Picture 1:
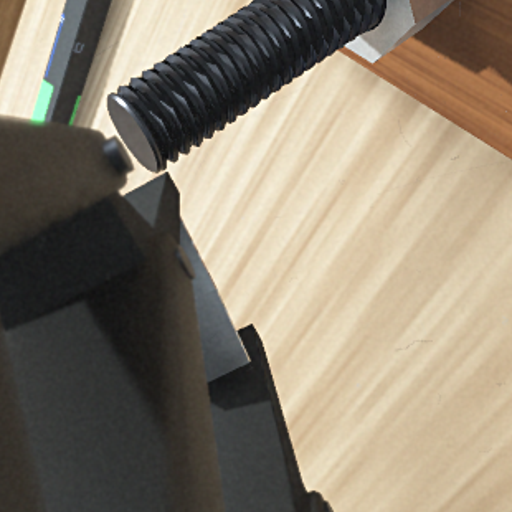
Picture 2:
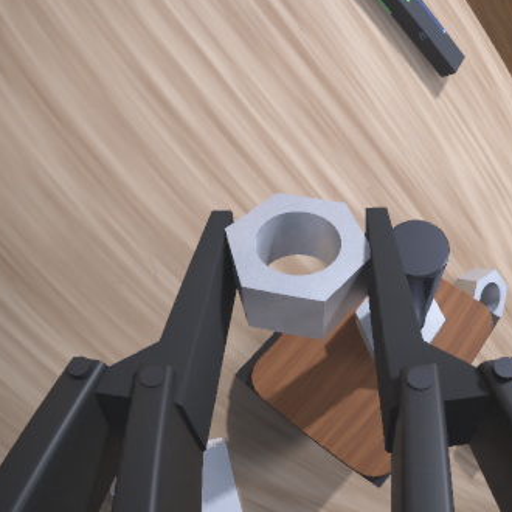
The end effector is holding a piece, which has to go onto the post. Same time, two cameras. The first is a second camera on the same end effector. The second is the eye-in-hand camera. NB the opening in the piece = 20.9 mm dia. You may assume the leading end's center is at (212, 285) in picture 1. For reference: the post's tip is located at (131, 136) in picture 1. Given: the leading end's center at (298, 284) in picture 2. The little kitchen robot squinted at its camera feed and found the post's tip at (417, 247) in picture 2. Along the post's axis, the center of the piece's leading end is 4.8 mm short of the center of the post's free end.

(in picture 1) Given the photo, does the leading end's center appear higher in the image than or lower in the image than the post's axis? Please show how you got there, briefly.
Leading end at (212, 285), post at (131, 136)
Gap along the axis ≈ 4.8 mm
Pushed straight on, it lands at (230, 272)
Its miss has a component of 168.3 px down in the image
Scale that way ≈ 4.75 px/mm
Offset = 168.3 / 4.75 = 35.4 mm
So: Lower
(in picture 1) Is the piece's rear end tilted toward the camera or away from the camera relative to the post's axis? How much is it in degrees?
Away, 13°
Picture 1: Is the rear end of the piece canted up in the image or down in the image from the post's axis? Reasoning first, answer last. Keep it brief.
Leading end at (212, 285)
10 mm back along its center line: (169, 306)
If it were straight, that would be at (174, 313)
The difference has a component of 7.7 px up in the image
At about 4.77 px/mm, that's 7.7 / 4.77 = 1.6 mm
Its rear end leans asin(1.6 / 10) = 9° that way, so its leading end points down in the image
So: Up
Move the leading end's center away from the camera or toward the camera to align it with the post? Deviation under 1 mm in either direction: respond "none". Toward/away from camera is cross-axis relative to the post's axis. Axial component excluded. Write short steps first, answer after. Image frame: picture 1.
Picture 1: leading end at (212, 285), post at (131, 136)
Picture 2: leading end at (298, 284), post at (417, 247)
Let g be the gap along the axis, d the offset away from picture 1's camera, and s the offset downward in picture 1
s ≈ 35.4 mm
In picture 1 it looks 2.7 mm out along the axis: 0.97 g + 0.25 d - 0.04 s = 2.7
In picture 2 it looks -17.0 mm out along the axis: 0.47 g + 0.74 d - 0.49 s = -17.0
Solving: g = 4.9 mm, d = -2.7 mm
So: Away
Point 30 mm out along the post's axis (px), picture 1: (11, 216)
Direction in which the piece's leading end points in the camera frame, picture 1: [0.90, -0.43, -0.03]
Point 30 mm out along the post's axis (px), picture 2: (430, 188)
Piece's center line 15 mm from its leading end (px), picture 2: (298, 247)
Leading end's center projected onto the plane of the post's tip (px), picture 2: (300, 290)
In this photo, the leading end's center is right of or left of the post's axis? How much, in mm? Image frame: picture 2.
Left, 32.8 mm
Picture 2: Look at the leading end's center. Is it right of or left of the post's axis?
Left
